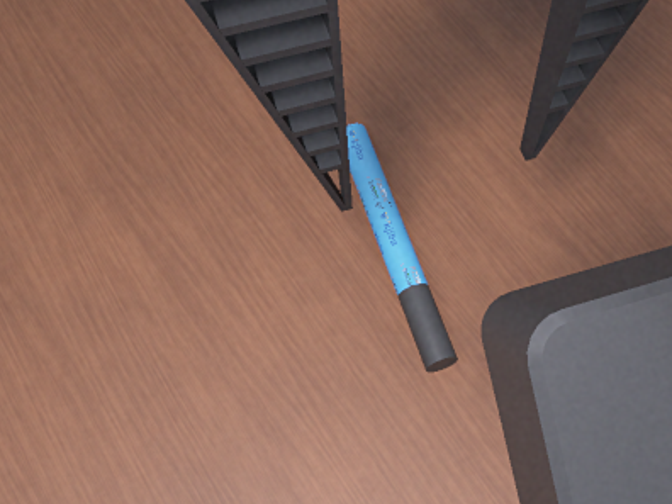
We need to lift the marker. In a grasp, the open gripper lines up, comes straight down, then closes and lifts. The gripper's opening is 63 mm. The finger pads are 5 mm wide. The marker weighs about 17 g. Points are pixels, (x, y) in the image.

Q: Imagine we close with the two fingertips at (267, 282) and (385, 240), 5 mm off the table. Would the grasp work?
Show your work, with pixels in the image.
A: Way in: a finger hits the marker at (393, 232).
Answer: No
